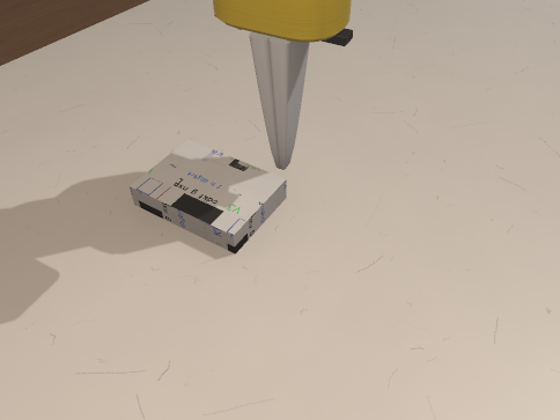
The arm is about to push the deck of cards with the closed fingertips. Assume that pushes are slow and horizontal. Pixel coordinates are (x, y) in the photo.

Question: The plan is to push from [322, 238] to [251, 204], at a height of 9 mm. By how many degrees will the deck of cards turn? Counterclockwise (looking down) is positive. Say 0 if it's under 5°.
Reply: 0
